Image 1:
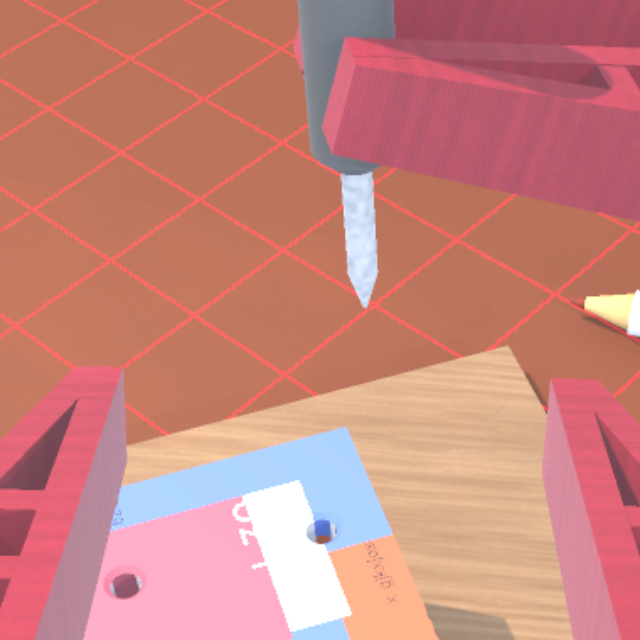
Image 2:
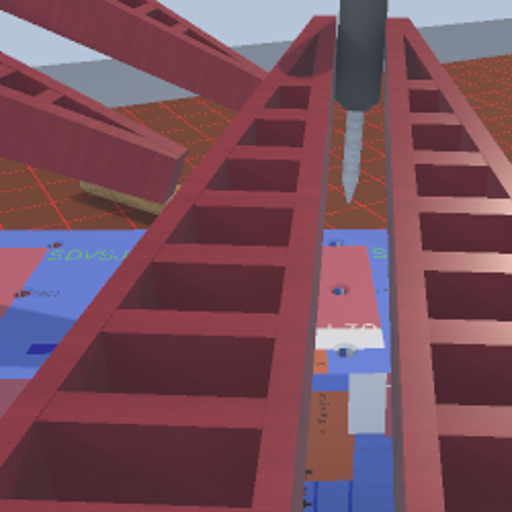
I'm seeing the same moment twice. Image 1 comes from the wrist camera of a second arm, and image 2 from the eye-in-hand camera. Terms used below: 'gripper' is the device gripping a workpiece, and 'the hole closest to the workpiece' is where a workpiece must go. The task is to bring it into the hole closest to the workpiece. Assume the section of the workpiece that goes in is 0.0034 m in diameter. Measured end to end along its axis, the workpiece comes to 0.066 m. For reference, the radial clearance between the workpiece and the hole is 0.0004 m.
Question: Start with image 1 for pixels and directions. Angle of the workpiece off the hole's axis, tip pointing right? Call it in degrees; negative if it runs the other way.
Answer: 1
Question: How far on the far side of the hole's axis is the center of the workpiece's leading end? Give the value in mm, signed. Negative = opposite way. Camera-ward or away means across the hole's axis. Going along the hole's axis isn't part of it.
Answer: 1
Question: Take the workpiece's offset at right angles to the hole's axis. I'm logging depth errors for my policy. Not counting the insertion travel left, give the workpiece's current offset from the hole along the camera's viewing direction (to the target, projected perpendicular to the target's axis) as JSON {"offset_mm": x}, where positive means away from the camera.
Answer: {"offset_mm": 1}
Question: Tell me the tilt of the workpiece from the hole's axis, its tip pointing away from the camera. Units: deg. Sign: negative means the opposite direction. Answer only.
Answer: -3
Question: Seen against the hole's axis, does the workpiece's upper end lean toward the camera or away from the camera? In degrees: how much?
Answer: Away, 3 degrees
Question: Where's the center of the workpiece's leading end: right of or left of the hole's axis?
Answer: Right
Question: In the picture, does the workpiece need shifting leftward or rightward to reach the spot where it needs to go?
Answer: It needs shifting leftward.
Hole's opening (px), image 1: (321, 528)
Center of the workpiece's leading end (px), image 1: (365, 306)
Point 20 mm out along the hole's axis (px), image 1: (312, 427)
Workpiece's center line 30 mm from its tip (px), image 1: (351, 85)
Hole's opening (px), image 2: (345, 350)
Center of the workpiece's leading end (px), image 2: (348, 202)
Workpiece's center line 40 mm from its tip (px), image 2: (363, 13)
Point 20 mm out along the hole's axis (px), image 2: (347, 269)
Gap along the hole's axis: 39 mm
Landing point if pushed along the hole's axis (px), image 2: (344, 370)
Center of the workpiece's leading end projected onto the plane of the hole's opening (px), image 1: (375, 516)
